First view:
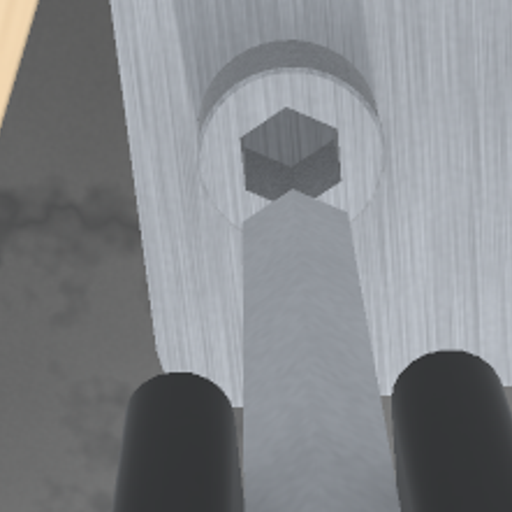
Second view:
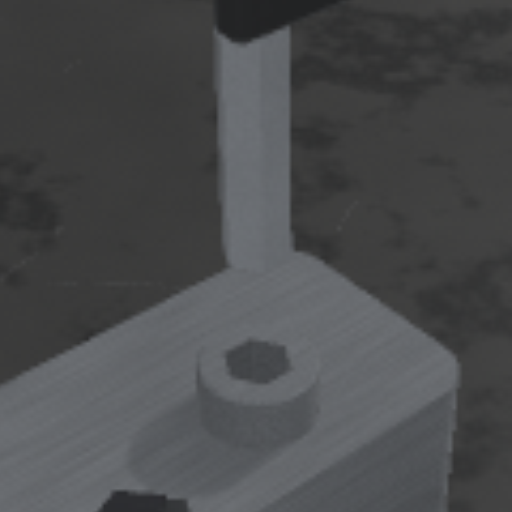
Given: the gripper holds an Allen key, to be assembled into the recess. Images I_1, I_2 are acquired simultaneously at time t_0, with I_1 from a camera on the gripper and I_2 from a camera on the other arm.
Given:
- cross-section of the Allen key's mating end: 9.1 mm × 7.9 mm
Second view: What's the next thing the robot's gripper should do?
It's lined up and straight, so slide it straight in.
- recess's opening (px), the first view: (290, 159)
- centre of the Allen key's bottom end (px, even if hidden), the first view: (297, 242)
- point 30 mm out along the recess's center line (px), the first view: (305, 314)
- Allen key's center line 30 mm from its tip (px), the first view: (316, 451)
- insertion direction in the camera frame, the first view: [0.05, -0.38, 0.93]
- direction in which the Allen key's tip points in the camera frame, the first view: [0.05, -0.37, 0.93]
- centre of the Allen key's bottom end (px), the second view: (256, 255)
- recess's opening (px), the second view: (258, 361)
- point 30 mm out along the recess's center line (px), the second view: (255, 174)
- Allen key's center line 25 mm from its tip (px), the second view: (253, 82)
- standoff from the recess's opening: 17.8 mm
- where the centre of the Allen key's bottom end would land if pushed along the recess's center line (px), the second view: (258, 362)
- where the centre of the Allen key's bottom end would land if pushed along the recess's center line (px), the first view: (289, 159)
